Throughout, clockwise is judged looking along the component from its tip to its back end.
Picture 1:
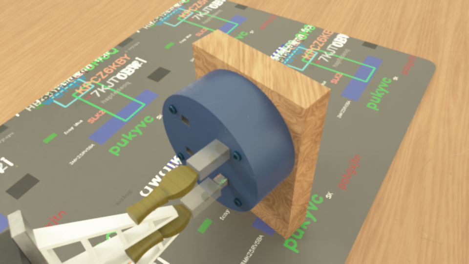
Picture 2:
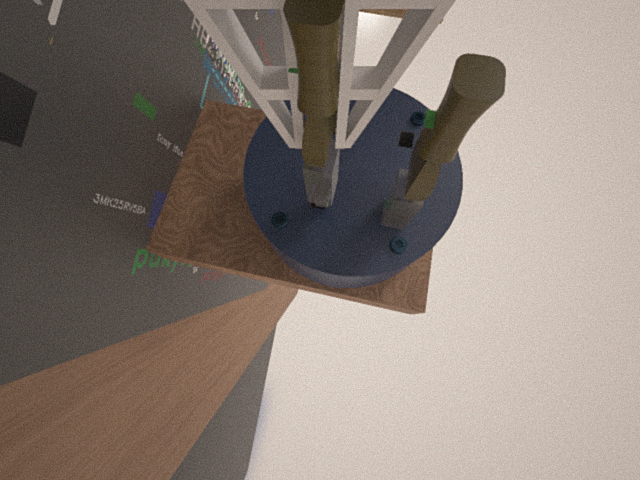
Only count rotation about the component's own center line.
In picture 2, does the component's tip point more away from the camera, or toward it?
away

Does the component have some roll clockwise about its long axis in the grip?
no
